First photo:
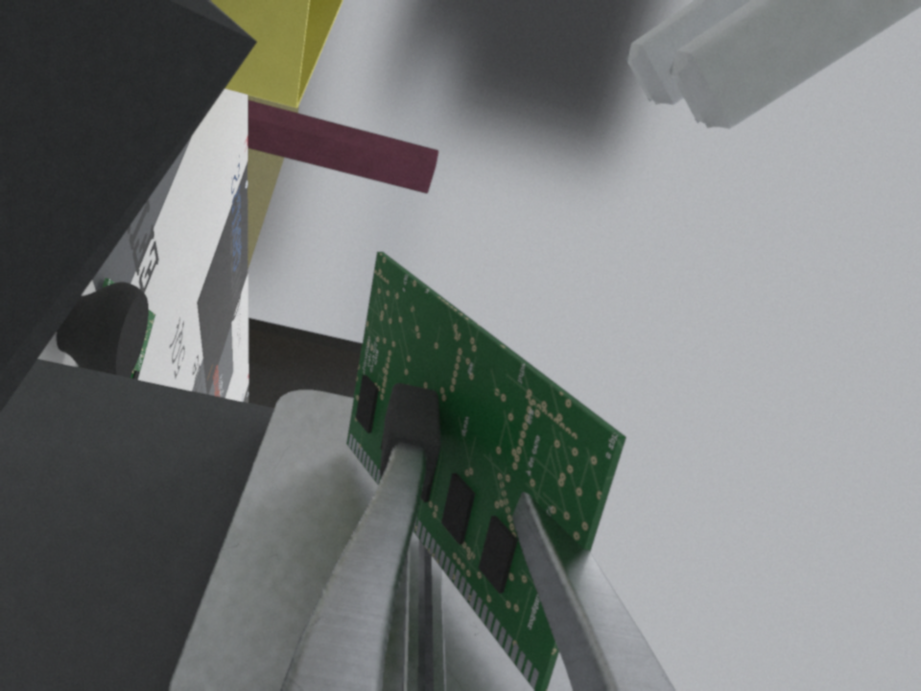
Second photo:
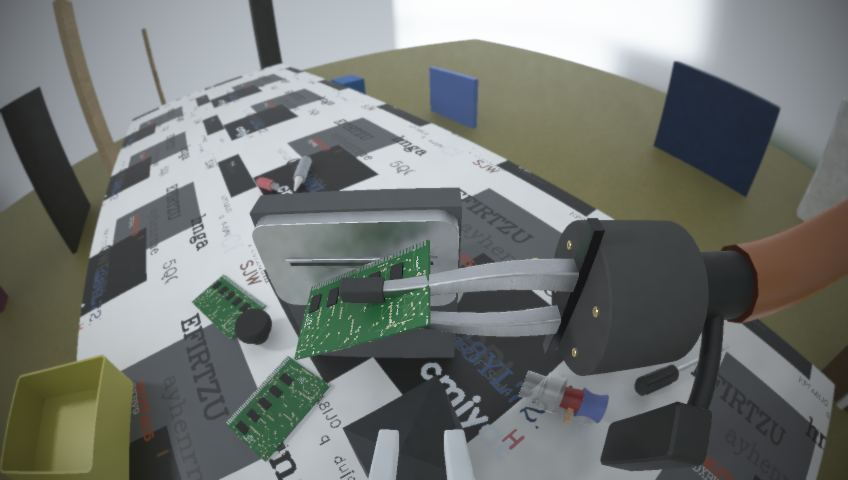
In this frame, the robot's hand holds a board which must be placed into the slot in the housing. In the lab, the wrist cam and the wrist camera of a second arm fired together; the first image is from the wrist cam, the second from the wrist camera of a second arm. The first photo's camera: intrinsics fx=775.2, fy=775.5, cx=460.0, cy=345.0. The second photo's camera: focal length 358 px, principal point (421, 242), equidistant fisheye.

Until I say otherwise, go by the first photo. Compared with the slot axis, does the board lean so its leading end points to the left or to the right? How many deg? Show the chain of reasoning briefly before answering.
Leading end at (426, 545)
50 mm back along its center line: (474, 323)
If it were straight, that would be at (492, 327)
The difference has a component of 18.0 px to the left
At about 5.45 px/mm, that's 18.0 / 5.45 = 3.3 mm
Its back end leans asin(3.3 / 50) = 4° that way, so its leading end points to the right
Final answer: 4 degrees right
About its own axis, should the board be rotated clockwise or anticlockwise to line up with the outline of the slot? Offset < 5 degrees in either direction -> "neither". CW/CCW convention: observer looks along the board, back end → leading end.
Clockwise
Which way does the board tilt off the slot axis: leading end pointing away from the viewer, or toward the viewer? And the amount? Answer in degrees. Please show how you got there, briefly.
If it were straight, the board would be seen about 54° from end-on
It's seen about 54° from end-on
Its back end leans 54 - 54 = 0°
Final answer: 0 degrees
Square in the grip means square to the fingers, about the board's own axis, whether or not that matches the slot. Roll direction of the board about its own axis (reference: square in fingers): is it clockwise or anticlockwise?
Anticlockwise
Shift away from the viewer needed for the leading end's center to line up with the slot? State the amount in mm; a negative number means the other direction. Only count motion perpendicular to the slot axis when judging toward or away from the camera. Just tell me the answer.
3.7
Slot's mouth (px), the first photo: (425, 540)
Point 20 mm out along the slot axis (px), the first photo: (448, 461)
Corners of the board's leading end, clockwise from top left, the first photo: (349, 448), (355, 447), (539, 686), (531, 688)
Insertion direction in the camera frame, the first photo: [-0.26, 0.90, 0.36]
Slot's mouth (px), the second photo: (358, 264)
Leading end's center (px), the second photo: (364, 265)
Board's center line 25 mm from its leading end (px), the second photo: (359, 302)
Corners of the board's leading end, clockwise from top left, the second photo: (313, 285), (425, 240), (426, 242), (315, 286)
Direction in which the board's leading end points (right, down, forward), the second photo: [0.01, -0.71, 0.71]
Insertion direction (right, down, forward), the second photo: [0.02, -0.66, 0.75]
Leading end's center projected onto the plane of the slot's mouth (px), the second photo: (365, 264)
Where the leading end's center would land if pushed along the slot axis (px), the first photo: (425, 551)
